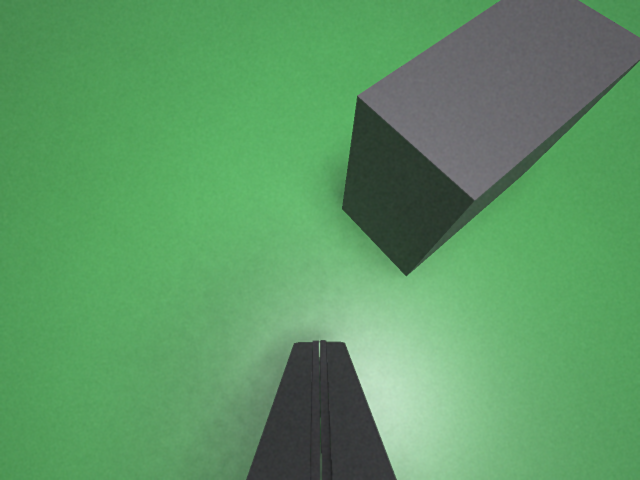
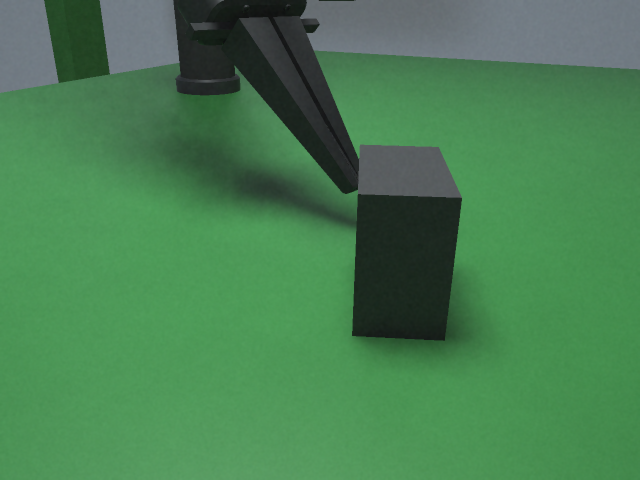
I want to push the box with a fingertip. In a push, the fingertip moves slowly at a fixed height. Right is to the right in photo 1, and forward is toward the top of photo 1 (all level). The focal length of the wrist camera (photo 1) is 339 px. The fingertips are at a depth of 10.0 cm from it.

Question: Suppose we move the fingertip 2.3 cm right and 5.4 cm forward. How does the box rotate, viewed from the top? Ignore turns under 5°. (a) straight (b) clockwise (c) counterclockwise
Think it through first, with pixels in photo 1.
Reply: The push goes from (319, 351) to (384, 190).
In photo 1, it goes mostly up.
The center of mass is at (463, 145). Projected to the push's height, it's at (456, 157).
The push's line passes left of the center of mass.
Pushing up, left of the center of mass, turns it clockwise.
Answer: b
